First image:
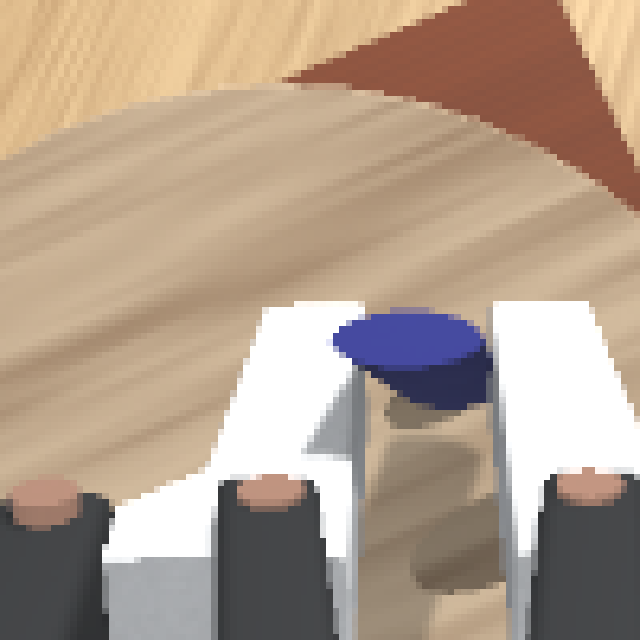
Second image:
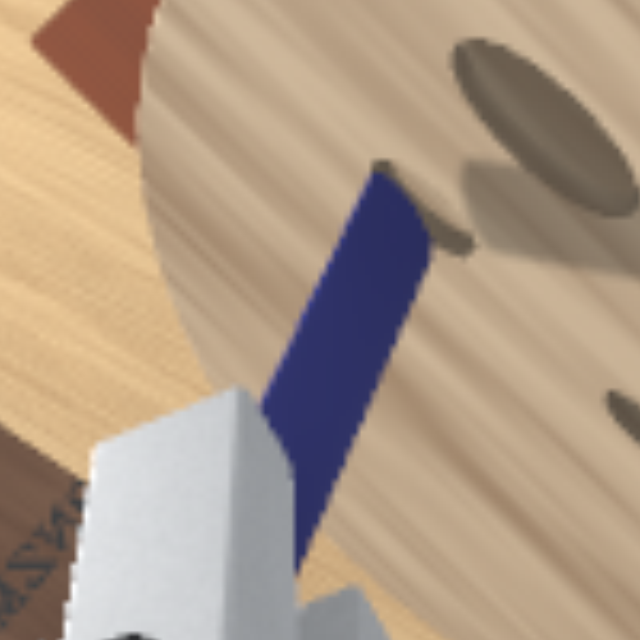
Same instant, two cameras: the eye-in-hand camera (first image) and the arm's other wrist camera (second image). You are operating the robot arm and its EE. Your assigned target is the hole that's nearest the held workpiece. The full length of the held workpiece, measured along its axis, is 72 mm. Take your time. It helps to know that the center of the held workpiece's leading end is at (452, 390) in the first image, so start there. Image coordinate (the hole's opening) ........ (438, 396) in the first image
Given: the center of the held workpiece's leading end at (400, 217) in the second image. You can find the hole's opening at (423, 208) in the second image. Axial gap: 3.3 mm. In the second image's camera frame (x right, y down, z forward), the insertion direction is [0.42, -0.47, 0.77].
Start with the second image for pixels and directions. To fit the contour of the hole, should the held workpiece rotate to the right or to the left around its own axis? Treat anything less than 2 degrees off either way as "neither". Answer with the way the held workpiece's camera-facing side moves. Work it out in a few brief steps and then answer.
Across its tip, its midline runs from (382, 220) to (420, 215)
Matched to the hole, that would run from (387, 226) to (414, 208)
So it's rolled about 23° to the right
Answer: Left
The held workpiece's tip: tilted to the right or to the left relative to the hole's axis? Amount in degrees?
4 degrees left
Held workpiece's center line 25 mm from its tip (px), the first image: (440, 377)
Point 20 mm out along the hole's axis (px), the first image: (442, 380)
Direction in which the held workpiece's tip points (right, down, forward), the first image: [0.05, 0.07, 1.00]
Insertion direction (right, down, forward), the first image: [-0.02, 0.10, 0.99]
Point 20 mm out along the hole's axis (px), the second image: (339, 355)
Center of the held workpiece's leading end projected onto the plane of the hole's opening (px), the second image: (413, 196)
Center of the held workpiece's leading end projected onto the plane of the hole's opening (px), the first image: (451, 392)
